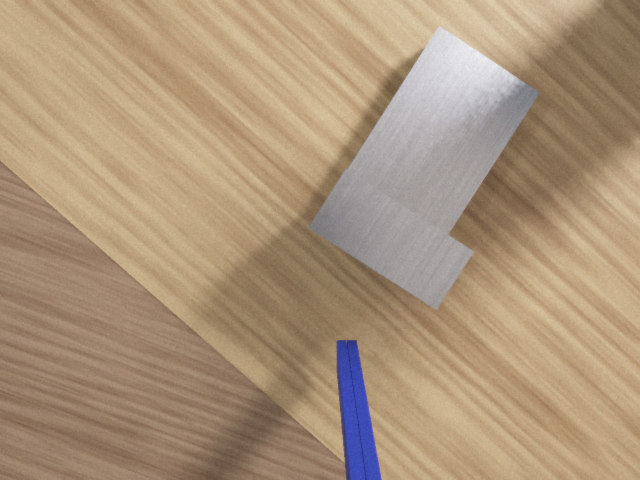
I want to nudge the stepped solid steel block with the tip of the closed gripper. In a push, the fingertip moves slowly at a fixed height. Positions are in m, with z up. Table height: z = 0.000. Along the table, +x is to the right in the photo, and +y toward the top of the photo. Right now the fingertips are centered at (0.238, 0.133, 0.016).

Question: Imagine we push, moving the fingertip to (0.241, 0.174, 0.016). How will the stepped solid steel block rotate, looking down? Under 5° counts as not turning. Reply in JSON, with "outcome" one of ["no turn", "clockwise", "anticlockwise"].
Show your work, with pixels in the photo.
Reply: The push goes from (346, 353) to (354, 239).
In the photo, it goes mostly up.
The center of mass is at (408, 186).
The push's line passes left of the center of mass.
Pushing up, left of the center of mass, turns it clockwise.
Answer: {"outcome": "clockwise"}

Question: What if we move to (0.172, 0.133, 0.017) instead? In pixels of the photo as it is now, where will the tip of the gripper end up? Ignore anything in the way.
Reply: (158, 355)

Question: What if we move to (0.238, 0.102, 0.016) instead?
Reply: (346, 441)

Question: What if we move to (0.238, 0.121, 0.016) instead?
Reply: (346, 388)

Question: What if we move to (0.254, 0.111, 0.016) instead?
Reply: (391, 416)

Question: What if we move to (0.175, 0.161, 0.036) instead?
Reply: (138, 285)
